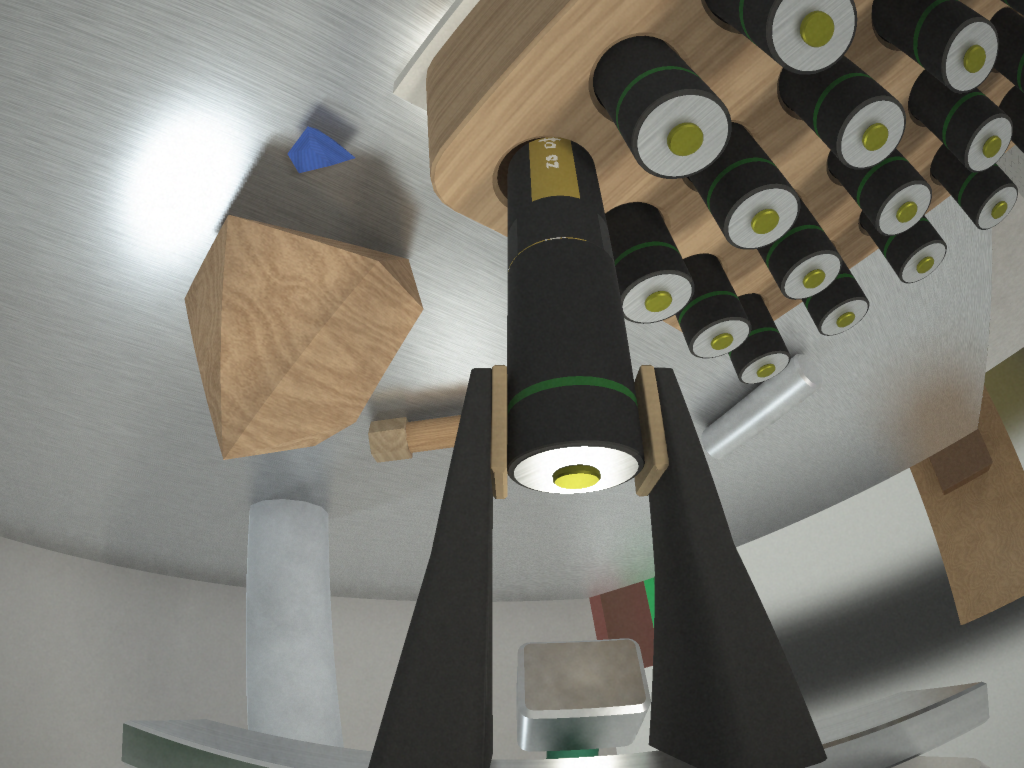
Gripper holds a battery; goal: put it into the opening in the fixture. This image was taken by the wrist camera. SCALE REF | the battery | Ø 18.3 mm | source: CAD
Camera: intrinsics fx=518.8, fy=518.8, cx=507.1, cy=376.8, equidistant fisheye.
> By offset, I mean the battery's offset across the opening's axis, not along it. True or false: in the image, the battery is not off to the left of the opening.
True
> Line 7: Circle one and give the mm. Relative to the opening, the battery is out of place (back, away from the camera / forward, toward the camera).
Forward, toward the camera, 2.5 mm
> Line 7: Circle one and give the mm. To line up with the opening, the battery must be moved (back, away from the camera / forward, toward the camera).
Back, away from the camera, 2.5 mm
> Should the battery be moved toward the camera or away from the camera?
away from the camera
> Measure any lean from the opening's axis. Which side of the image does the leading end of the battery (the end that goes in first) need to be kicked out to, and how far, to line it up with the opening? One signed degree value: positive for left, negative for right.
8°
